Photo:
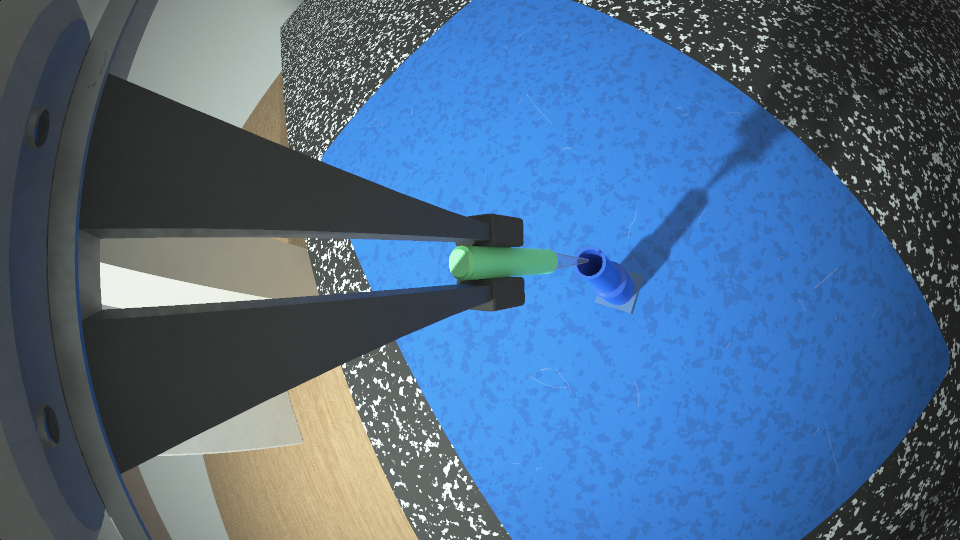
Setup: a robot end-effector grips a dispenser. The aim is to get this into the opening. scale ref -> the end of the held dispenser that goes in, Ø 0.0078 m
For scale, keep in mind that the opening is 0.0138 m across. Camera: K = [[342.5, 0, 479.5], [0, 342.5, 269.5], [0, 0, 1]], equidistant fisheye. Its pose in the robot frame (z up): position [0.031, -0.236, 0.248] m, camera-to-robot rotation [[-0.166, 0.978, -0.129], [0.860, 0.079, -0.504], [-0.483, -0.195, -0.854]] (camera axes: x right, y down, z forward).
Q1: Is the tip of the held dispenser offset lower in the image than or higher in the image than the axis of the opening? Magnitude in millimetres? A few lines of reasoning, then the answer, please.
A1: Leading end at (587,260), opening at (589,262)
Gap along the axis ≈ 4.1 mm
Pushed straight in, it lands at (589,262)
Its miss has a component of 0.0 px up in the image
Scale that way ≈ 1.92 px/mm
Offset = 0.0 / 1.92 = 0.0 mm
Answer: 0.0 mm
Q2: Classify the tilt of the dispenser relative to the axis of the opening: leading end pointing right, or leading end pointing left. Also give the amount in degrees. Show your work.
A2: Leading end at (587,260)
50 mm back along its center line: (536,261)
If it were straight, that would be at (550,227)
The difference has a component of 17.2 px left
At about 2.55 px/mm, that's 17.2 / 2.55 = 6.7 mm
Its tail end leans asin(6.7 / 50) = 8° that way, so its leading end points right
Answer: Right, 8°
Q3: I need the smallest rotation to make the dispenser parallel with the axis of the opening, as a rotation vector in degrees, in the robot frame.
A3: [-5, -14, -1]
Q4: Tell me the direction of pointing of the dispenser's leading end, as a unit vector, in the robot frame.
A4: [-0.23, 0.16, -0.96]
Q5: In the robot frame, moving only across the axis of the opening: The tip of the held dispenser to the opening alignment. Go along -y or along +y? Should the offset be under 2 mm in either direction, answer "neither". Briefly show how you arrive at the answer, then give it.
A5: Move right ≈ -0.1 mm, along [-0.21, 0.98, 0.08]
Move down in the image ≈ 0.0 mm, along [0.98, 0.21, 0.03]
y: -0.1 × 0.98 + 0.0 × 0.21 = -0.1 mm
Answer: neither
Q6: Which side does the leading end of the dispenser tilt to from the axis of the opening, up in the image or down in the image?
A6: Up
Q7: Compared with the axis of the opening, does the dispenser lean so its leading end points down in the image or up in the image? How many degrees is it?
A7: Up, 13°
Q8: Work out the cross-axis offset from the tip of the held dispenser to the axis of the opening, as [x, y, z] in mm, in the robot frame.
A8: [0.0, 0.0, 0.0]
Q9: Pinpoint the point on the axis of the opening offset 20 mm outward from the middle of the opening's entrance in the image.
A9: (577,252)
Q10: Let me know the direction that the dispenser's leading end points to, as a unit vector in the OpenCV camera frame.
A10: [0.64, -0.03, 0.77]
